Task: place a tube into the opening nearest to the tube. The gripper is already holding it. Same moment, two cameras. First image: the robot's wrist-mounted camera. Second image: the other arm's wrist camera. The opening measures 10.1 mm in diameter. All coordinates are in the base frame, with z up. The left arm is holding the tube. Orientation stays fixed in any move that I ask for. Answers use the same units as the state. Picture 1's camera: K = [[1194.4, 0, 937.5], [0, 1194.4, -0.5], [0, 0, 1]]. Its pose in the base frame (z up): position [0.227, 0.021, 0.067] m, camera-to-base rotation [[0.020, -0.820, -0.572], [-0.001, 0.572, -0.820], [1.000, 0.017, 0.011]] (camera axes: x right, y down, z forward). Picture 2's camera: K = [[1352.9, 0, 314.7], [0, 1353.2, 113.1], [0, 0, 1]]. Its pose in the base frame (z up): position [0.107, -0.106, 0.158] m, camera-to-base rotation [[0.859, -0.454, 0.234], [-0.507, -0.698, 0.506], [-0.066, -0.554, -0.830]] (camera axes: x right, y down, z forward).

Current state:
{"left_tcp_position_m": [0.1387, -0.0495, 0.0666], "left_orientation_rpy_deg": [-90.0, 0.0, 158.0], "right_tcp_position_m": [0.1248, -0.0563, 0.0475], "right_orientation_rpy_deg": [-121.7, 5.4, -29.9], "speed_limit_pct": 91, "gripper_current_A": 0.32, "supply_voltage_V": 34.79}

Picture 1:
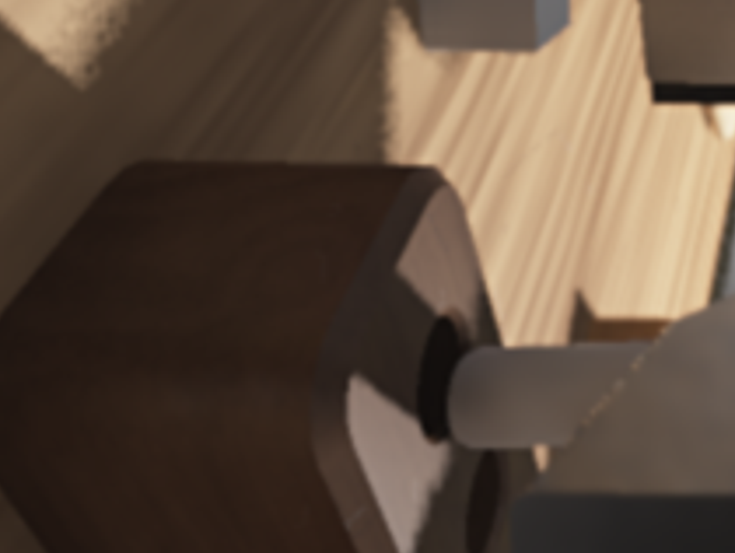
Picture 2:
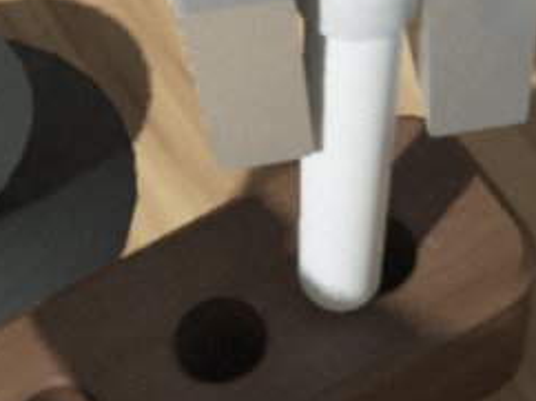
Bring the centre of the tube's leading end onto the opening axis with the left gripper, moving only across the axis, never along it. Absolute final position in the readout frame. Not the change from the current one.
[0.1437, -0.0481, 0.0666]
